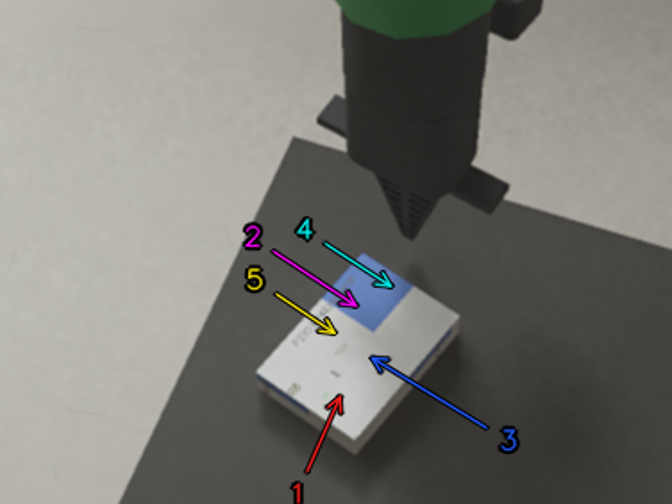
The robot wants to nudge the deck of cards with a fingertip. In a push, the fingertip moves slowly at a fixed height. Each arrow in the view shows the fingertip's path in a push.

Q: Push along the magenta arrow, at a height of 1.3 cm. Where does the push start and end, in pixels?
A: From (273, 251) to (355, 305)

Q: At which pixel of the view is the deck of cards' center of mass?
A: (359, 351)

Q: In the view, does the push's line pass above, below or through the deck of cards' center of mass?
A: Above it

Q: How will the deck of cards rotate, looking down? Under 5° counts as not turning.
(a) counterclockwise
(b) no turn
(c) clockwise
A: c
